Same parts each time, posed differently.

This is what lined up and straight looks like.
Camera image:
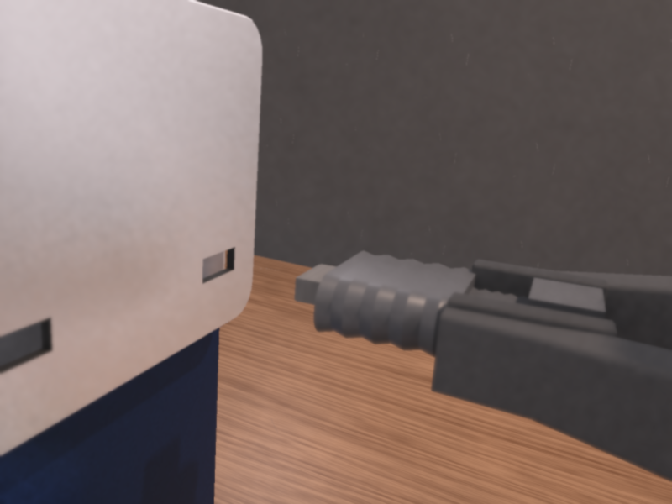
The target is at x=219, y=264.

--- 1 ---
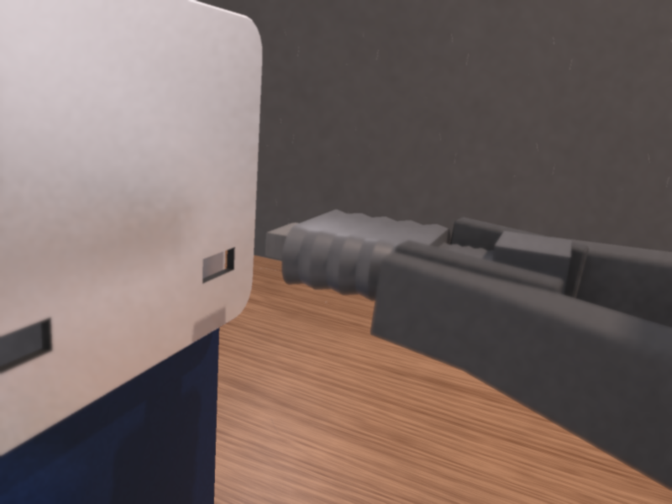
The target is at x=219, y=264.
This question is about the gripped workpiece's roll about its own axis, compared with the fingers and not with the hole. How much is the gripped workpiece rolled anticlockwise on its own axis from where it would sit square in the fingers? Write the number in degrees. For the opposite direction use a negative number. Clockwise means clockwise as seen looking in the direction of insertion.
0
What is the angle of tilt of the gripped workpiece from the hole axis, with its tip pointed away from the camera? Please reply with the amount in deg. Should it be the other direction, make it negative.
0
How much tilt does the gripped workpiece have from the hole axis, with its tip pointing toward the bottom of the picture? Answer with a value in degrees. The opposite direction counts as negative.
0
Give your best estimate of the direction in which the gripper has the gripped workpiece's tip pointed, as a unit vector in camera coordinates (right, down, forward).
[-0.93, -0.16, 0.34]

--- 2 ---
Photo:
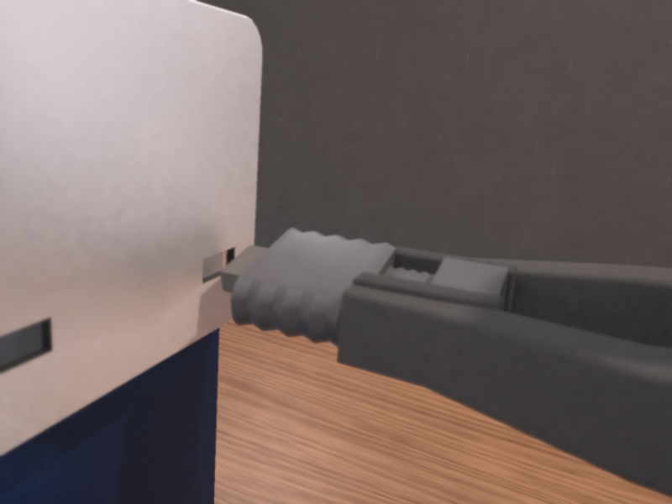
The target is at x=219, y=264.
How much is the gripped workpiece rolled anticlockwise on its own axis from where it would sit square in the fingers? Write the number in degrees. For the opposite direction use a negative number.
16
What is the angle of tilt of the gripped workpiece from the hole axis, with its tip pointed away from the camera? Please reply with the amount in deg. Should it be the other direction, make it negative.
1
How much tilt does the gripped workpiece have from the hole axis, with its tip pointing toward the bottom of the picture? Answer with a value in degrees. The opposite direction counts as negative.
0
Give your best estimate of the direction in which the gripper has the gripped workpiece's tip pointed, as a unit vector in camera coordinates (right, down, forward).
[-0.92, -0.16, 0.36]

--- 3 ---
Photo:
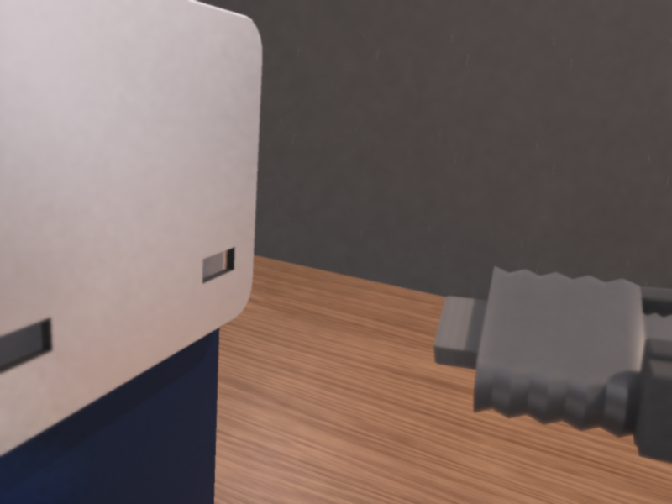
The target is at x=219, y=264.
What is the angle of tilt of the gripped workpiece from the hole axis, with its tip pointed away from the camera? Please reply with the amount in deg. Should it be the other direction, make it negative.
0
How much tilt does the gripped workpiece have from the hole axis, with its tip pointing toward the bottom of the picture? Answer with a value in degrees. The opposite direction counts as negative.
4
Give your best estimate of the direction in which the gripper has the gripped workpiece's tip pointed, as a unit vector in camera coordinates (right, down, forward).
[-0.94, -0.09, 0.32]

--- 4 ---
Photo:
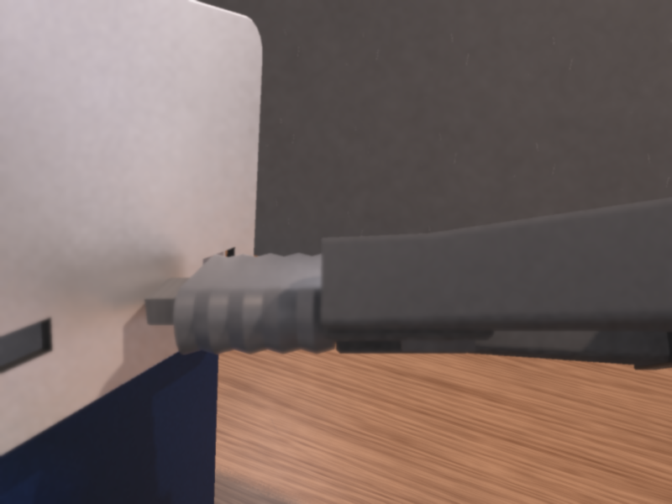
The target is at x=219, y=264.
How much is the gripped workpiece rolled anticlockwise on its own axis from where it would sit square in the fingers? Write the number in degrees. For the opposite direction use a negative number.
29
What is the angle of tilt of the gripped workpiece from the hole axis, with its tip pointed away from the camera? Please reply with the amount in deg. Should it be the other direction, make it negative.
-14
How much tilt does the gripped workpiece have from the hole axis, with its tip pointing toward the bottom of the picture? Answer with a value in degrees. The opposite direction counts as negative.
12
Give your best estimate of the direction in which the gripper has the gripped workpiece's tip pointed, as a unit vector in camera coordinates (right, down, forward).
[-1.00, 0.02, 0.08]

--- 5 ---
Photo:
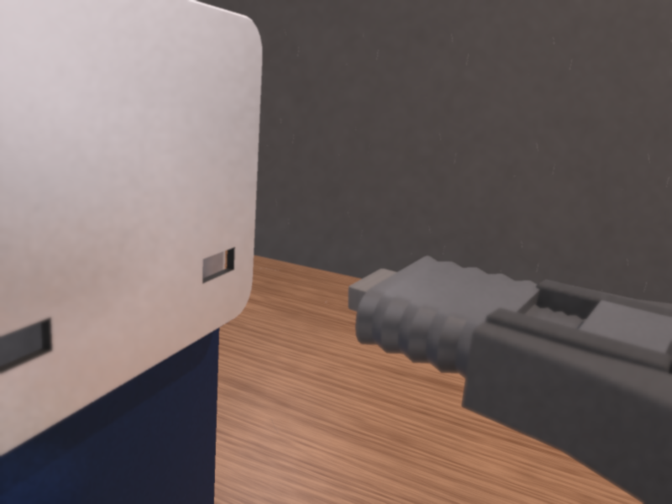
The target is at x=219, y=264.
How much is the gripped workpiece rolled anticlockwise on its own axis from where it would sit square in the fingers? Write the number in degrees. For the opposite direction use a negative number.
7
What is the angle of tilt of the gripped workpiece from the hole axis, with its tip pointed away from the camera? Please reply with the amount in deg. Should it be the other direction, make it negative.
14
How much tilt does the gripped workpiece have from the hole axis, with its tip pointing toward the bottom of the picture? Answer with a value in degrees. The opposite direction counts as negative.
-5
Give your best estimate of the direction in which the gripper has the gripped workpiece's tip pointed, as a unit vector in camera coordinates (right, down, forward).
[-0.81, -0.21, 0.55]
